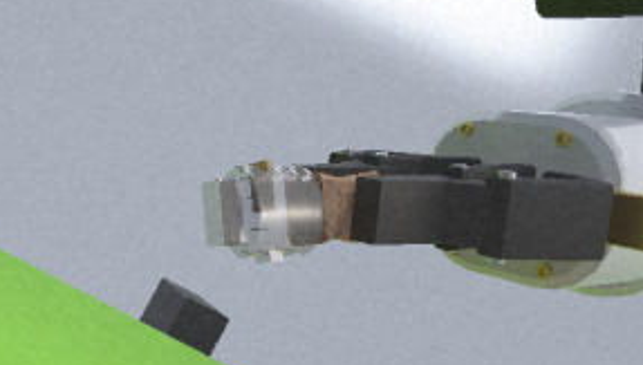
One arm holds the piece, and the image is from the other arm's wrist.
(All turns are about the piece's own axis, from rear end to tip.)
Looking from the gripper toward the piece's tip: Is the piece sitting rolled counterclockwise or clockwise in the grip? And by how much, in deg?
Clockwise, 15°
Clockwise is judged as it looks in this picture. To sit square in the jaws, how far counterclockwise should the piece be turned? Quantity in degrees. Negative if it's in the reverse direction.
-15
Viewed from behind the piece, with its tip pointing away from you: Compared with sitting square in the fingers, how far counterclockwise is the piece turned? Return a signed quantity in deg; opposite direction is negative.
-15
